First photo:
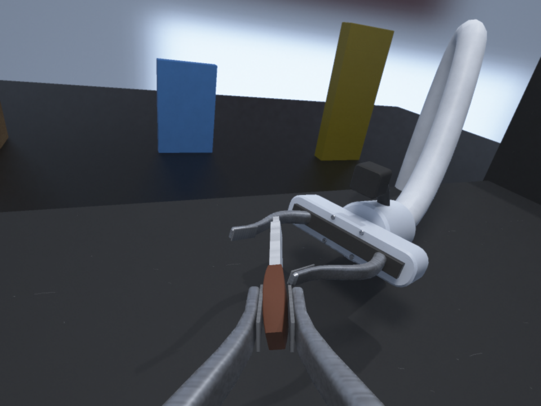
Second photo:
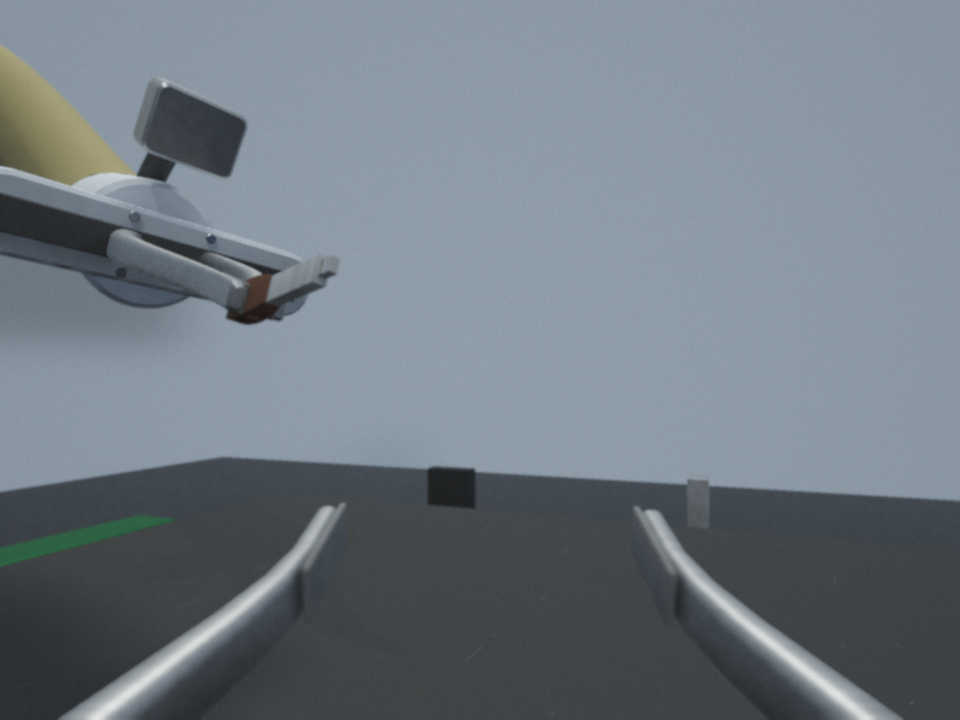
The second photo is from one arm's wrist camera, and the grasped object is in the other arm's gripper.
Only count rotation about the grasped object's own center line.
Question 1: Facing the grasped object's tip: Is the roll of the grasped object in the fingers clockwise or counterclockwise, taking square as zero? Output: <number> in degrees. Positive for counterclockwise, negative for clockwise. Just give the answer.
-8
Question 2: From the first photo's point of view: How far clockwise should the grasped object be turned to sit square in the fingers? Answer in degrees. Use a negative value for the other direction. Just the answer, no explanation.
+8
